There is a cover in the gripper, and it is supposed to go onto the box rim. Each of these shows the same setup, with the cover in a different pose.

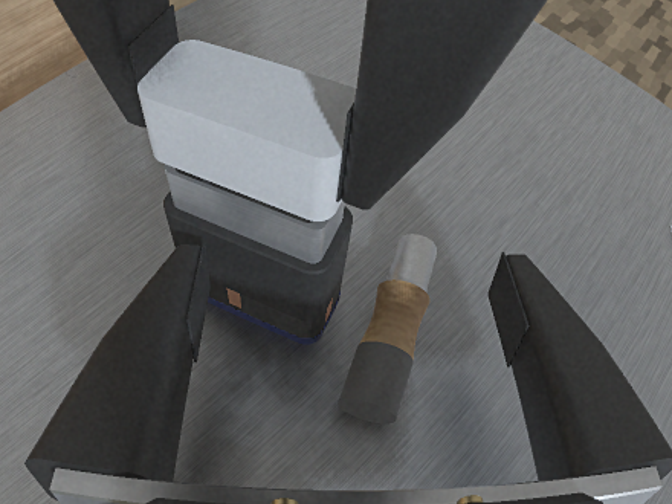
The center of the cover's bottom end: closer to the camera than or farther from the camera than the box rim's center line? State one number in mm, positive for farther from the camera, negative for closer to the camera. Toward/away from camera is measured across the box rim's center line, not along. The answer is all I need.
0.0

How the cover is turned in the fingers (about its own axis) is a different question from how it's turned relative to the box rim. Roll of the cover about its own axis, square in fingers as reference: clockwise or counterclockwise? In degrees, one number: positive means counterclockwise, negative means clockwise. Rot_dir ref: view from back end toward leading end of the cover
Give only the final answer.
0.0
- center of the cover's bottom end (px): (253, 157)
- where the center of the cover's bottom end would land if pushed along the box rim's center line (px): (254, 173)

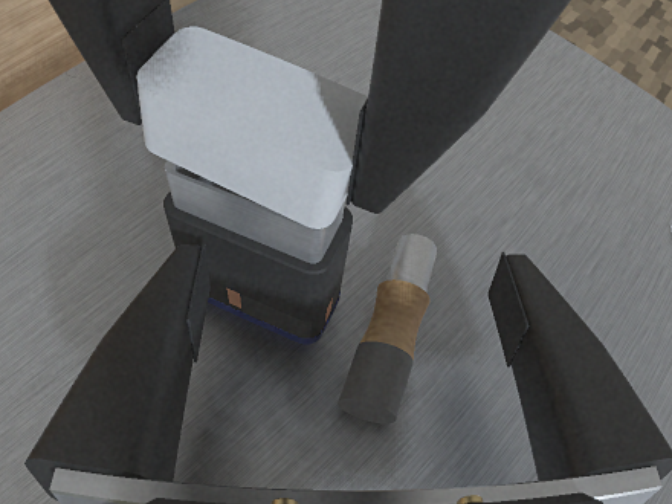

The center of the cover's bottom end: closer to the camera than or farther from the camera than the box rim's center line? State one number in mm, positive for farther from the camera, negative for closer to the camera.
-3.1

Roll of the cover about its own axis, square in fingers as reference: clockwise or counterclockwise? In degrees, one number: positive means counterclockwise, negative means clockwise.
-0.1
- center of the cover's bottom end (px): (250, 154)
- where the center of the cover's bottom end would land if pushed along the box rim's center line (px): (252, 182)

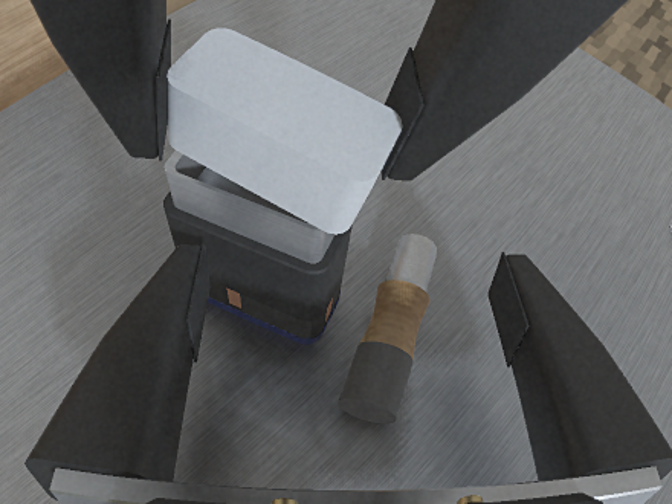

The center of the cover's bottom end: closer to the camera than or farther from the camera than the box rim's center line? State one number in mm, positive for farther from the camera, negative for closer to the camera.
-2.0

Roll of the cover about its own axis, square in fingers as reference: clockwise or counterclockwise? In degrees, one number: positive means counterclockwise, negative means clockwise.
-28.5
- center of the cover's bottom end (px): (271, 157)
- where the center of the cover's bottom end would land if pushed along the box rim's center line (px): (271, 178)

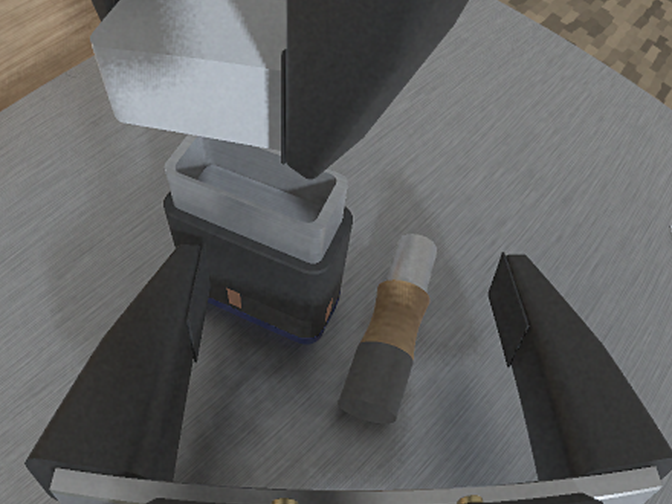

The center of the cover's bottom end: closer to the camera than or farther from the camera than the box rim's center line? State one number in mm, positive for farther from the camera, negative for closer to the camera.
2.2

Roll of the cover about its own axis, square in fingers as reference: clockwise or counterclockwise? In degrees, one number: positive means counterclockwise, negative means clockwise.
27.2
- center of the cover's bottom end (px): (224, 102)
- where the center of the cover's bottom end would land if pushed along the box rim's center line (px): (230, 168)

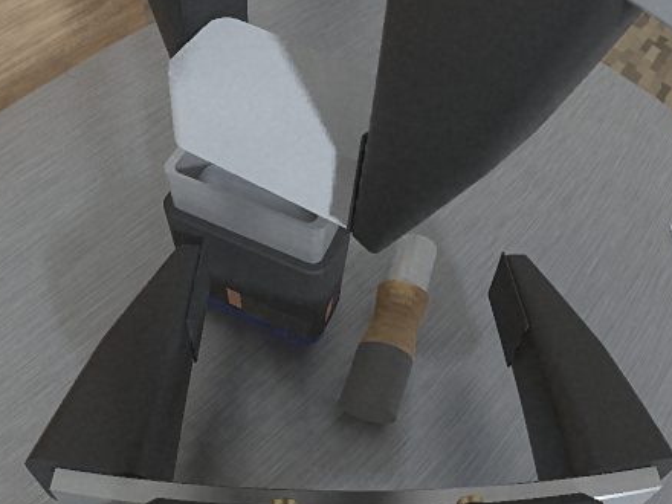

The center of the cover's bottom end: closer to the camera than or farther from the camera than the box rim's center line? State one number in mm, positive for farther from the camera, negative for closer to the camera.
-7.0

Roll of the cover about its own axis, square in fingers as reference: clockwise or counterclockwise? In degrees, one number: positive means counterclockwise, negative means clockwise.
21.9
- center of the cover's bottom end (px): (285, 152)
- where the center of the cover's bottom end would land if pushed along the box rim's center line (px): (284, 193)

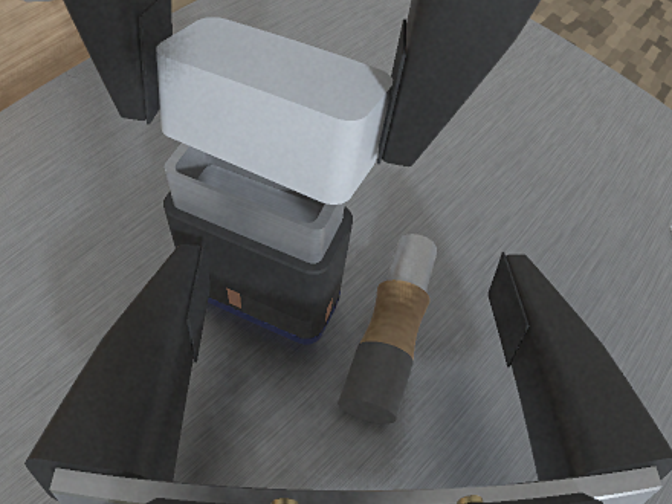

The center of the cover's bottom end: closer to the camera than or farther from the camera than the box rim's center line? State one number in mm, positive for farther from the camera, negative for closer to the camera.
-2.0

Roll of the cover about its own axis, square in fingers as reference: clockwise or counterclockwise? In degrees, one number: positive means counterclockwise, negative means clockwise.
-18.4
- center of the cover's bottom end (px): (266, 142)
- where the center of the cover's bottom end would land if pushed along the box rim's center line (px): (267, 178)

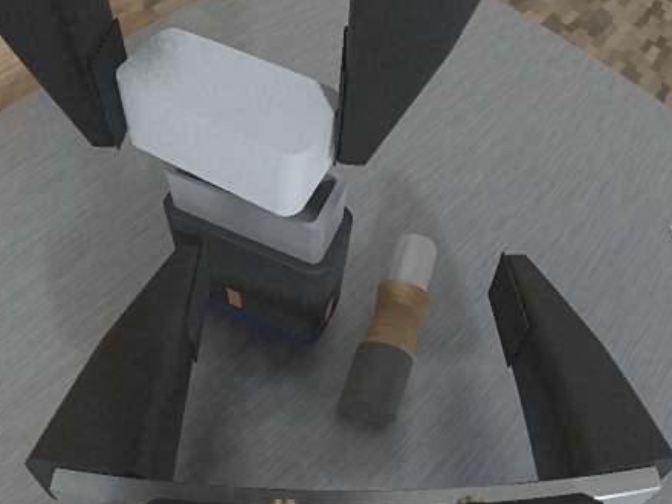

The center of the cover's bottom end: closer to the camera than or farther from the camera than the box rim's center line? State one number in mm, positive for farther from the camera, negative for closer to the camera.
3.5

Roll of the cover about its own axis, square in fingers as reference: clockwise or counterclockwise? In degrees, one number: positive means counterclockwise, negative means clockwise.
-22.4
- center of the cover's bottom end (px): (227, 148)
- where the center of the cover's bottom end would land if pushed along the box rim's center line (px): (229, 165)

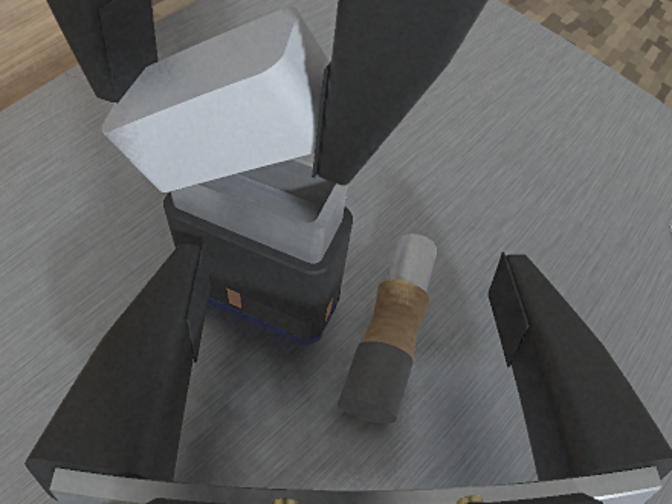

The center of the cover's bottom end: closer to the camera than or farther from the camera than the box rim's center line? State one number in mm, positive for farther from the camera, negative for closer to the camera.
-1.9

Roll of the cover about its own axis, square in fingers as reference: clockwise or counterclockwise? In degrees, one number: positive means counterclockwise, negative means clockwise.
17.1
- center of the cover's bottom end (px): (246, 138)
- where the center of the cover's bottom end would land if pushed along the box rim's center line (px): (249, 179)
